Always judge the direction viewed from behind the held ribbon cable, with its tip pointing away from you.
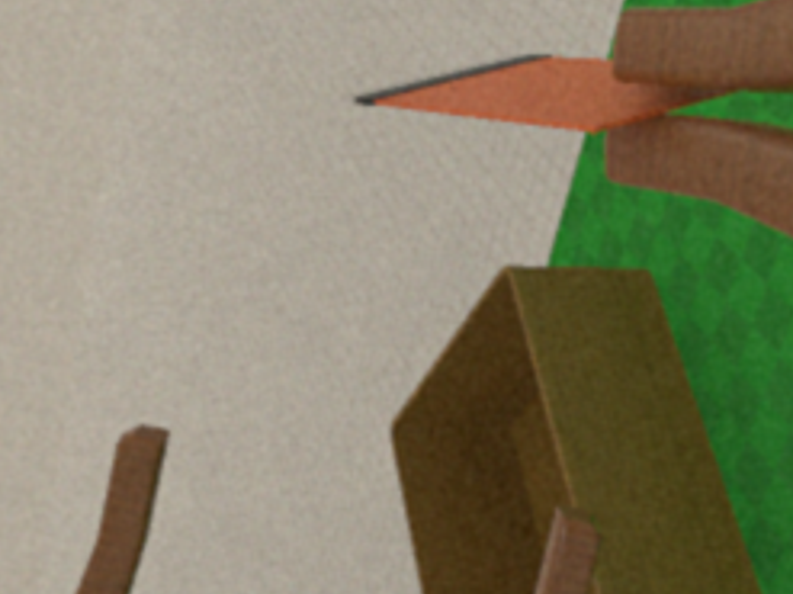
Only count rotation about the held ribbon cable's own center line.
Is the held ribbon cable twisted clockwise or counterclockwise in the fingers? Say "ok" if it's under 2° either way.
counterclockwise
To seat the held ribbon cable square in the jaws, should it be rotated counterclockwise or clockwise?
clockwise
